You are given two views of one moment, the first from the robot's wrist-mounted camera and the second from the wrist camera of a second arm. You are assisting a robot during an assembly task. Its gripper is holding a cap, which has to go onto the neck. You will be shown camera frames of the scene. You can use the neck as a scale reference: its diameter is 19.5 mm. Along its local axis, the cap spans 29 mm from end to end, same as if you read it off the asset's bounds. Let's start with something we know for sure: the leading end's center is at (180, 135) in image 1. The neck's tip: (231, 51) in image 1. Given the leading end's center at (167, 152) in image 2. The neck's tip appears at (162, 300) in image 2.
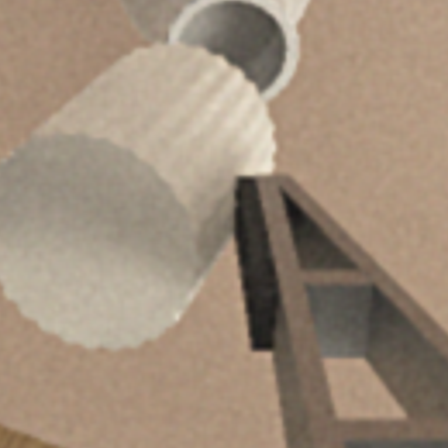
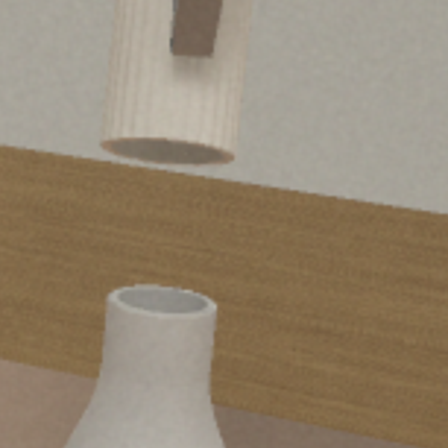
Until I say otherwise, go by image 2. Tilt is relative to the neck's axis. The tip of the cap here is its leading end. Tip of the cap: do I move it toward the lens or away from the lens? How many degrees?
Away from the lens, 22°
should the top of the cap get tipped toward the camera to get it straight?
yes
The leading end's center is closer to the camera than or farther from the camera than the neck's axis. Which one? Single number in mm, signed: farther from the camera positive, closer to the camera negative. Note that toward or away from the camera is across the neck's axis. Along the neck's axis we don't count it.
8.1
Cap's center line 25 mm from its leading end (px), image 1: (102, 224)
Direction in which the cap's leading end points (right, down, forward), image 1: [0.32, -0.24, 0.92]
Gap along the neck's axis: 25.1 mm
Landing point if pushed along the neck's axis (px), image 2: (154, 287)
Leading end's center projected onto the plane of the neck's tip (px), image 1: (174, 56)
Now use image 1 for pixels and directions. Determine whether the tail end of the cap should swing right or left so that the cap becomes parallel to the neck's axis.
Right
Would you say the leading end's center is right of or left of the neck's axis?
Left
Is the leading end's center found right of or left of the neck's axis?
Left
